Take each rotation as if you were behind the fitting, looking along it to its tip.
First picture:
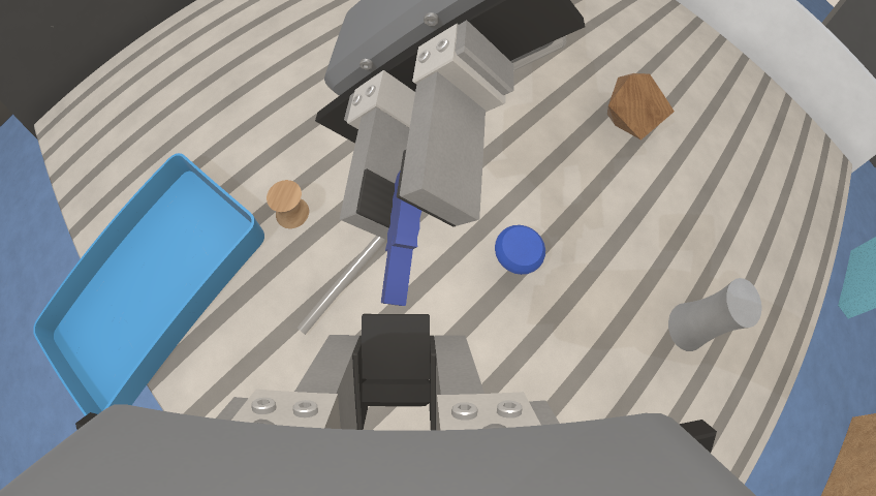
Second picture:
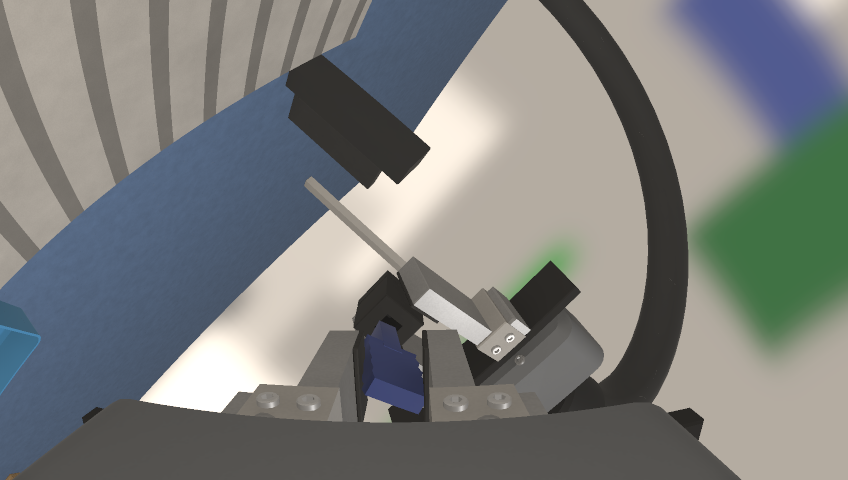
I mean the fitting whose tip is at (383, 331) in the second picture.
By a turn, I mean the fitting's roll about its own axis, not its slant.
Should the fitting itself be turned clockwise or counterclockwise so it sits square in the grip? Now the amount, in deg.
29.7° counterclockwise
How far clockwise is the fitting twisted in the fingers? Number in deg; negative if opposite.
29.7
